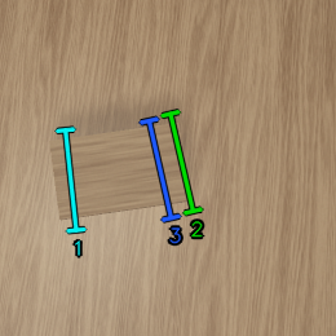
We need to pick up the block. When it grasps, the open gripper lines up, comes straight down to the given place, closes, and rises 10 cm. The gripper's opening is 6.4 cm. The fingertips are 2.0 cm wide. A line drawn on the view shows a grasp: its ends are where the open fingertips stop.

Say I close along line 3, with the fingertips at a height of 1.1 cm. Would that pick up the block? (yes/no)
yes
